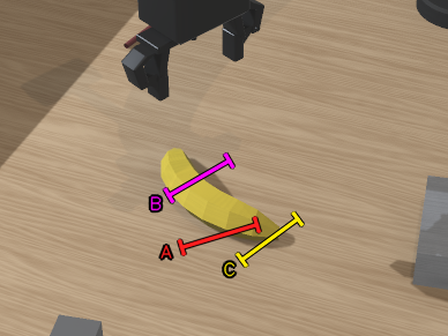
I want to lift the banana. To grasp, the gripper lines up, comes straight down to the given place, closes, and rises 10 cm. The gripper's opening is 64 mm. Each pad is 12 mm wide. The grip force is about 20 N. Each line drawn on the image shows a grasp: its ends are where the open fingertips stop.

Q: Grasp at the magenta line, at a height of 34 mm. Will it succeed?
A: No.
